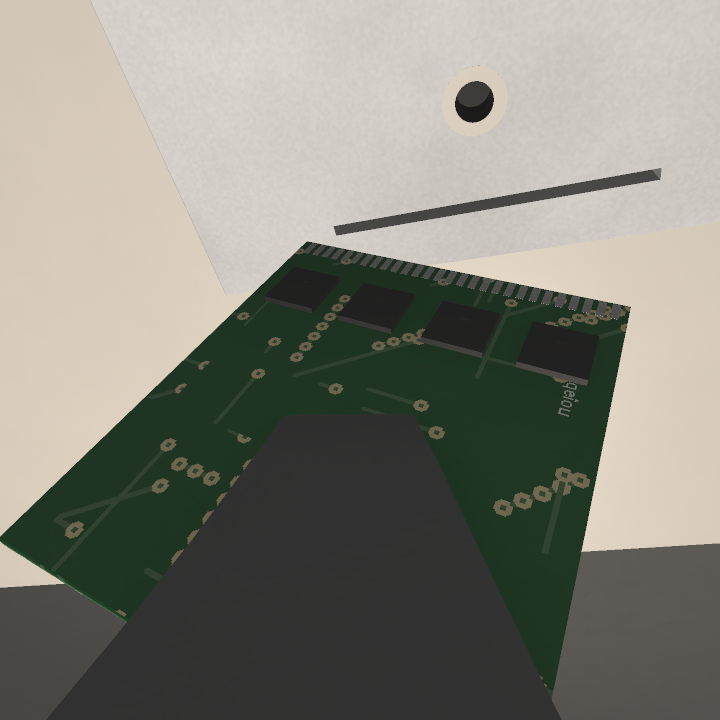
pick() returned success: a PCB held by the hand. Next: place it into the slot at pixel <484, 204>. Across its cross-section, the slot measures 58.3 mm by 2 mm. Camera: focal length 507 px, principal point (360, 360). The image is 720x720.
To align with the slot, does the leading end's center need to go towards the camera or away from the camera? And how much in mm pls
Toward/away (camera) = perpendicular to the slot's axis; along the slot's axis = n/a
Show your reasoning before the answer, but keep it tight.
Leading end at (449, 273), slot at (484, 204)
Gap along the axis ≈ 13.2 mm
Pushed straight in, it lands at (449, 239)
Its miss has a component of 31.8 px away from the camera
Scale that way ≈ 4.99 px/mm
Offset = 31.8 / 4.99 = 6.4 mm
=> 6.4 mm towards

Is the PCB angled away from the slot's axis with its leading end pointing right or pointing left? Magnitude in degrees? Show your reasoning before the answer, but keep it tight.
Leading end at (449, 273)
30 mm back along its center line: (375, 389)
If it were straight, that would be at (446, 387)
The difference has a component of 73.5 px left
At about 7.47 px/mm, that's 73.5 / 7.47 = 9.8 mm
Its back end leans asin(9.8 / 30) = 19° that way, so its leading end points right
=> 19° right

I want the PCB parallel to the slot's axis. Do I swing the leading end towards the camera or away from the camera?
Away

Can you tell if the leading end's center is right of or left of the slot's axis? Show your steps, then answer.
Leading end at (449, 273), slot at (484, 204)
Gap along the axis ≈ 13.2 mm
Pushed straight in, it lands at (449, 239)
Its miss has a component of 36.1 px left
Scale that way ≈ 5.41 px/mm
Offset = 36.1 / 5.41 = 6.7 mm
=> Left

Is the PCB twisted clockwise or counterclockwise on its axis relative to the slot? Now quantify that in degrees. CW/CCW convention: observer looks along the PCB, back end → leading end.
11° clockwise
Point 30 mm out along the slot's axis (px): (493, 288)
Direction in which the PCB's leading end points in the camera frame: [0.45, -0.64, 0.62]
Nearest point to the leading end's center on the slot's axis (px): (488, 235)
